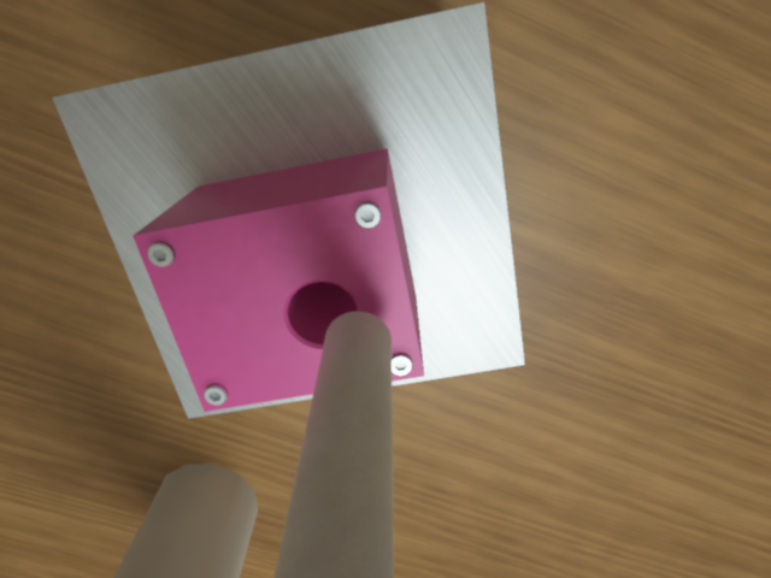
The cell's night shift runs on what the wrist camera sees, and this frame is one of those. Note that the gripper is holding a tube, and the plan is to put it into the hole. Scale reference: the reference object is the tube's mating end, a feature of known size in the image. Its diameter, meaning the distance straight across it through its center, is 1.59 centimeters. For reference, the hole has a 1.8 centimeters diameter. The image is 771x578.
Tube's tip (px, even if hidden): [358, 339]
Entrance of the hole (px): [322, 315]
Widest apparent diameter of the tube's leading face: 59 px
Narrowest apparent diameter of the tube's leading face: 51 px
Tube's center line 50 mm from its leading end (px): [342, 496]
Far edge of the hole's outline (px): [317, 346]
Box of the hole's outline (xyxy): [287, 283, 357, 346]
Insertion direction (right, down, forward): [0.01, -0.41, 0.91]
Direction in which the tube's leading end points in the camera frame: [0.01, -0.41, 0.91]
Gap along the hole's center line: 8 mm
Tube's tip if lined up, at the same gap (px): [318, 331]
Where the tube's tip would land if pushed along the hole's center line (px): [360, 323]
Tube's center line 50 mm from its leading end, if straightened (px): [341, 496]
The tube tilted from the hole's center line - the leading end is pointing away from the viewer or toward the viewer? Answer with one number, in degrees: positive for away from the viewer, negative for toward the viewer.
0
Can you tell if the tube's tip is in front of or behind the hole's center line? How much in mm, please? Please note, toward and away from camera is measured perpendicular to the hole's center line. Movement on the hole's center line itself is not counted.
0 mm
